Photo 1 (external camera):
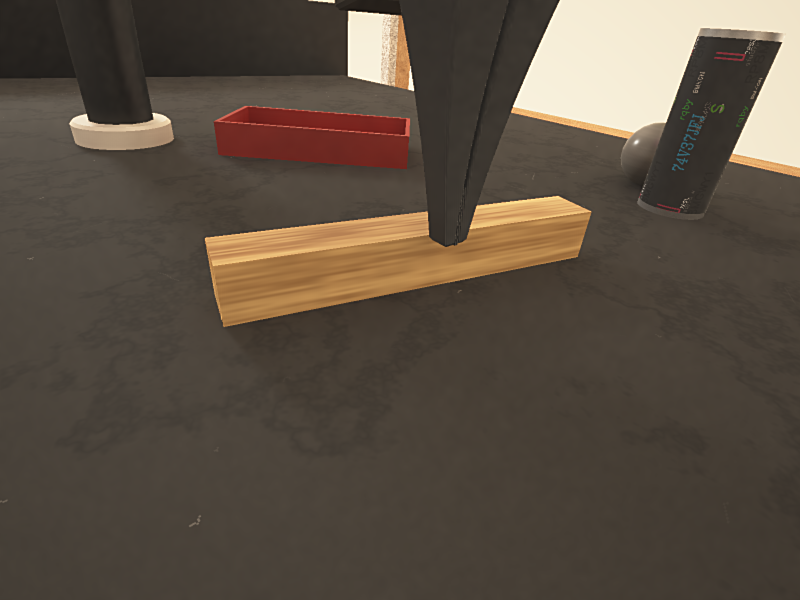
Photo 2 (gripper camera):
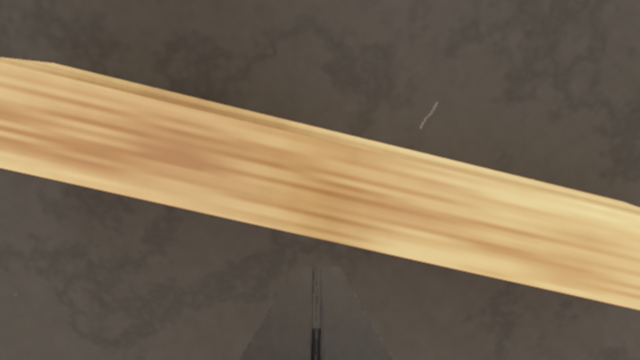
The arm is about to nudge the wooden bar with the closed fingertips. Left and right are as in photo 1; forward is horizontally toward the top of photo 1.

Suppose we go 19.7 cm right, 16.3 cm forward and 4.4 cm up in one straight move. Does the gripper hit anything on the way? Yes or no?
Yes
